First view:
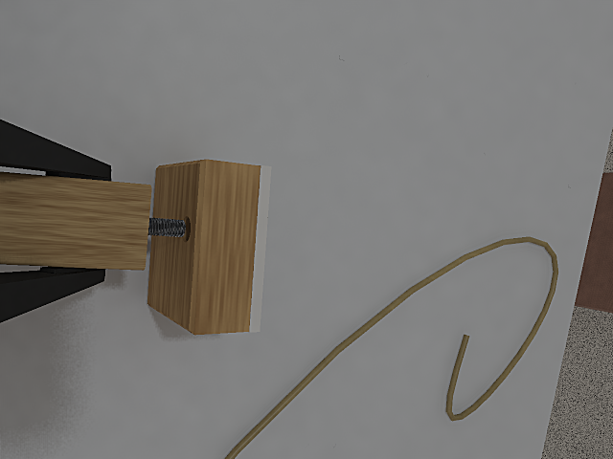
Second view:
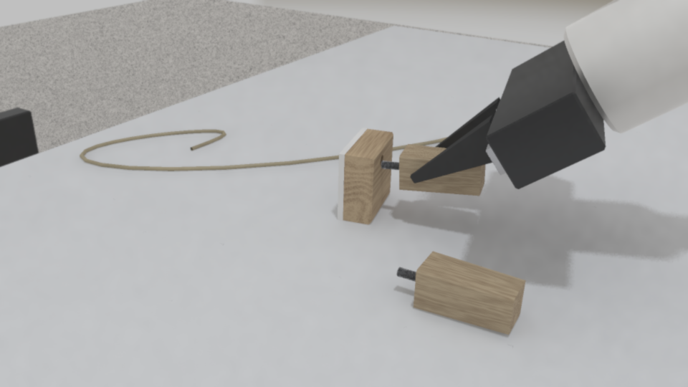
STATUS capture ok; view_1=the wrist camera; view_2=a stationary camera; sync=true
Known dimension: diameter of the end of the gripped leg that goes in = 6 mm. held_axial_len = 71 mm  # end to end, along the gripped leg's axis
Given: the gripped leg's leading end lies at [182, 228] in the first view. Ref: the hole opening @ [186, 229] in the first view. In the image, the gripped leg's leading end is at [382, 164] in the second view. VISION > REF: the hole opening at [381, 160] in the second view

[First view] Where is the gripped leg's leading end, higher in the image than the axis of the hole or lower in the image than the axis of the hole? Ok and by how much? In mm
Higher, 0.2 mm
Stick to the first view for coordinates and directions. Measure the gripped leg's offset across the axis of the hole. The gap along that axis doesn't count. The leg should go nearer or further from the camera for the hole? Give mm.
Nearer, 2.7 mm.
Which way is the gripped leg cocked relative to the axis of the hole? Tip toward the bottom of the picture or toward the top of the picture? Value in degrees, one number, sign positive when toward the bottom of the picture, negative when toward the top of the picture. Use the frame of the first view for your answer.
1
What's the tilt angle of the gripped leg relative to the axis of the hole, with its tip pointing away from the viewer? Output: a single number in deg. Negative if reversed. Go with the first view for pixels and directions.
4
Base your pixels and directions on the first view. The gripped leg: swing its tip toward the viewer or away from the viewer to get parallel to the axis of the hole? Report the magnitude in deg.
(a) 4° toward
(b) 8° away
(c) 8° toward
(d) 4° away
a
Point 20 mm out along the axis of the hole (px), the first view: [124, 226]
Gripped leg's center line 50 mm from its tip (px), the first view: [14, 217]
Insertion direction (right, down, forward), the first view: [0.84, 0.05, 0.53]
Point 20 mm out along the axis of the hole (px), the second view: [409, 164]
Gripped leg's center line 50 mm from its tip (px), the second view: [451, 171]
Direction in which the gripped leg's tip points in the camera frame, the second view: [-0.94, -0.11, 0.31]
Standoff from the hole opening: 0.3 mm
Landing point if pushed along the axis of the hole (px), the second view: [381, 164]
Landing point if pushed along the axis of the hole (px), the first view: [183, 228]
